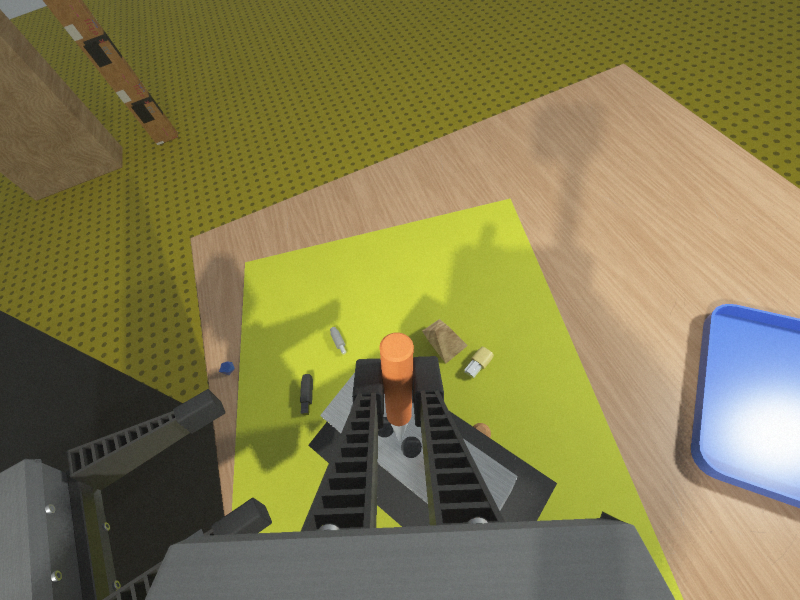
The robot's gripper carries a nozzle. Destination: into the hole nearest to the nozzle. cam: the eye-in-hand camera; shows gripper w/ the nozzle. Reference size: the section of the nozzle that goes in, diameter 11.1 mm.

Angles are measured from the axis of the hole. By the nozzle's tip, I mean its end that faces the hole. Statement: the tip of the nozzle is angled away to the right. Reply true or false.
false
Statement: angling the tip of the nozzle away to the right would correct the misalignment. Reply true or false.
true
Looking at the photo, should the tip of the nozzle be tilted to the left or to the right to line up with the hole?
To the right.
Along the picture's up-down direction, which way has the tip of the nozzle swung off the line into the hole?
Downward
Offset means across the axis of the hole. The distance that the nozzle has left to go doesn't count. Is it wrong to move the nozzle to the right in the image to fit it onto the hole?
No
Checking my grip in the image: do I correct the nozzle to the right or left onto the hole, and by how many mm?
Right, 6 mm
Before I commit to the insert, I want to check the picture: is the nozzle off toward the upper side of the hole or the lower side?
It's off toward the upper side in the picture.
